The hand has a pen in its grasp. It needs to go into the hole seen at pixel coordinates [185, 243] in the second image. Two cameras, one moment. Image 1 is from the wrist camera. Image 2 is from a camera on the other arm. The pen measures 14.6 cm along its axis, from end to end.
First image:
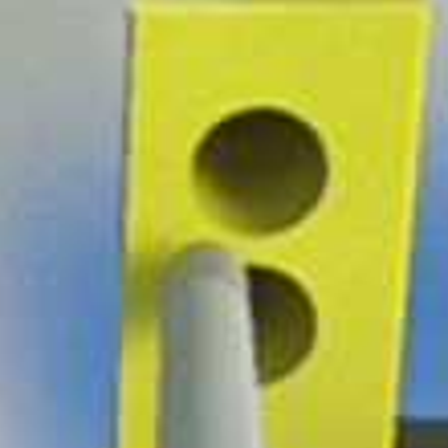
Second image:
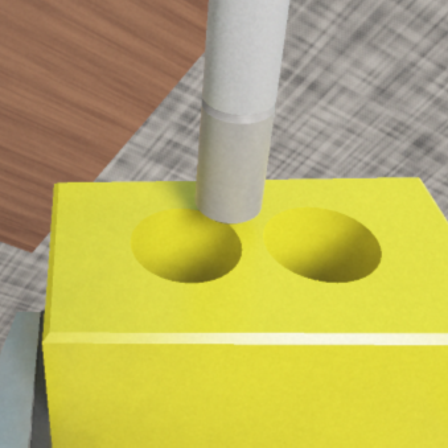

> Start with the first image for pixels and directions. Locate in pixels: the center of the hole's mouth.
(249, 326)
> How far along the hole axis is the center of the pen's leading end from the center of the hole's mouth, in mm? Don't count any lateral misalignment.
1.2 mm
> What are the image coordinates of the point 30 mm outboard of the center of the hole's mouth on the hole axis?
(259, 438)
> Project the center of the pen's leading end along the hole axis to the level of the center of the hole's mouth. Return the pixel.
(203, 272)
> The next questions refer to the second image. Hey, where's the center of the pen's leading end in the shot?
(227, 209)
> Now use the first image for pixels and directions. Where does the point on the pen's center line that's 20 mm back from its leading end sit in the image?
(204, 342)
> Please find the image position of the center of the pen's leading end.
(203, 275)
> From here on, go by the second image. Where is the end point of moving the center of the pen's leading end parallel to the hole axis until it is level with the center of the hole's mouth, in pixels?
(226, 217)
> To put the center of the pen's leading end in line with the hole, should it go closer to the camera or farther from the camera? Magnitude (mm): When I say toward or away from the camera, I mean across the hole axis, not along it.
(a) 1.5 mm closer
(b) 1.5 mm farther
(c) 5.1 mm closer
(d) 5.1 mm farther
c
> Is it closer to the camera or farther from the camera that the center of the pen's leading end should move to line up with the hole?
Closer
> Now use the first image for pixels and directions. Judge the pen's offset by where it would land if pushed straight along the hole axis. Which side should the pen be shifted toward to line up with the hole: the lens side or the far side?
the far side
